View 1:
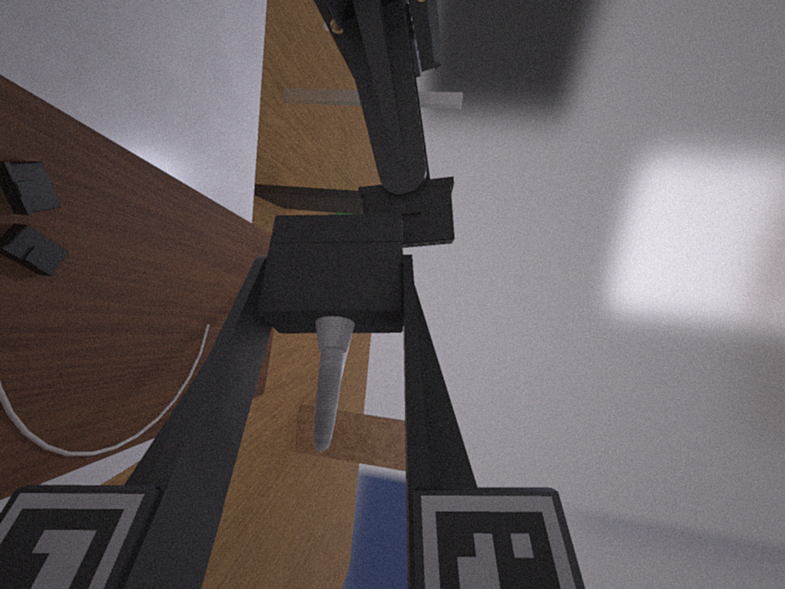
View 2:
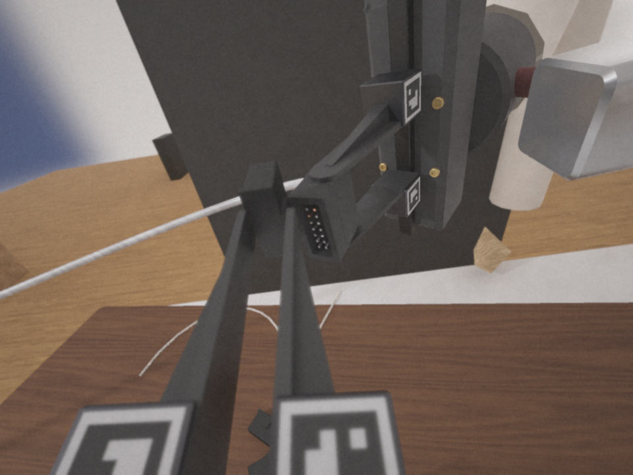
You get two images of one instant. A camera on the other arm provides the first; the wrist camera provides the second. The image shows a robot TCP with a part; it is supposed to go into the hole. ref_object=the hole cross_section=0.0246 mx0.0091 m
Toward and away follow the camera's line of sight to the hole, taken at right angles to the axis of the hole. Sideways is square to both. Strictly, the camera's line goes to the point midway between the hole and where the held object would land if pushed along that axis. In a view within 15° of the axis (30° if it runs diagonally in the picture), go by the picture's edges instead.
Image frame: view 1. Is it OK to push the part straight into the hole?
Not yet. Swing the part's tail end 5.7 degrees to the right and 25.5 degrees away from the viewer, pivoting on its leading end. Twist it 6.0 degrees anticlockwise, as seen from its tail end. Shift the part 18.0 mm to the left and 8.3 mm toward the viewer. Then slide it straight in.
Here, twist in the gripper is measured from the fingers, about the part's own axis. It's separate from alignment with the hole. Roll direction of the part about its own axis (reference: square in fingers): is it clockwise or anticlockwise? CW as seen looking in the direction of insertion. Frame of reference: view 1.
Anticlockwise
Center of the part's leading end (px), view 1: (410, 245)
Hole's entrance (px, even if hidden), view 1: (342, 233)
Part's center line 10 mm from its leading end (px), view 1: (407, 209)
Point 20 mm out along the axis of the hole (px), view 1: (347, 173)
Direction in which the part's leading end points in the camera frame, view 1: [0.07, 1.00, 0.01]
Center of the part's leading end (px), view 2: (273, 194)
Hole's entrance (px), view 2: (315, 232)
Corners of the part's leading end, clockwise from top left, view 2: (249, 164), (277, 159), (294, 220), (271, 223)
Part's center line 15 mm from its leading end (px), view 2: (269, 224)
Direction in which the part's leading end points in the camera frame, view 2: [-0.03, -0.69, 0.73]
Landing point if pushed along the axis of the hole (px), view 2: (277, 190)
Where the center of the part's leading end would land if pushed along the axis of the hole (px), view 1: (410, 253)
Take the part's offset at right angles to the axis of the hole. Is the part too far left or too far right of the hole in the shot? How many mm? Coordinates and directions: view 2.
Left, 19.1 mm
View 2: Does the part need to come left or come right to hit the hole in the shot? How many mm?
Right, 19.1 mm
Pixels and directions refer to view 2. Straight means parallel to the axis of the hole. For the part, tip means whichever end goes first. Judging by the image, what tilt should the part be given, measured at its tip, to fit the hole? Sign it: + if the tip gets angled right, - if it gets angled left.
20.6°
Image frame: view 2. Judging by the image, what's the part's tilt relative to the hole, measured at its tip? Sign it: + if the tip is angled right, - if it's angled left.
-20.6°
